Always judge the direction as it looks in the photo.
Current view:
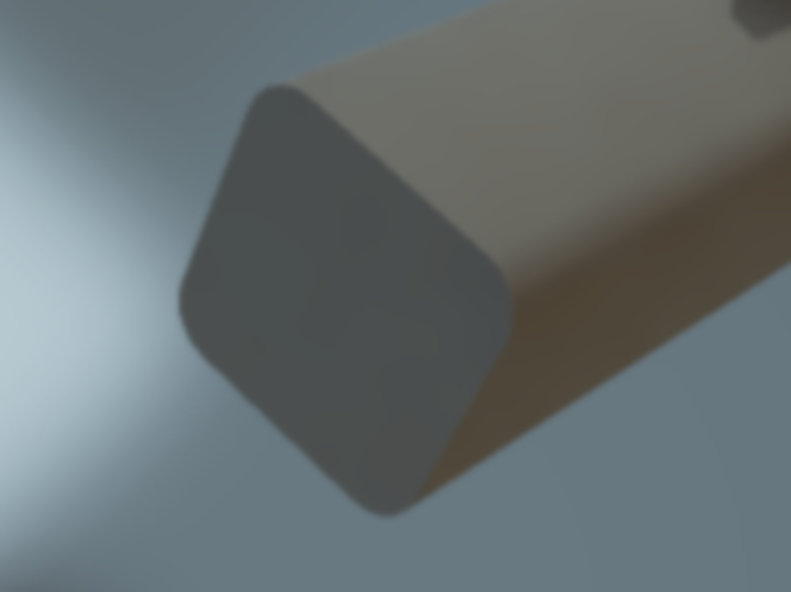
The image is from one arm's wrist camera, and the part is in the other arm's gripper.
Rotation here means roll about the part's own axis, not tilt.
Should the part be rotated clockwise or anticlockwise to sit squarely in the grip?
Anticlockwise
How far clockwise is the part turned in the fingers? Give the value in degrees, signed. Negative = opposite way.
8
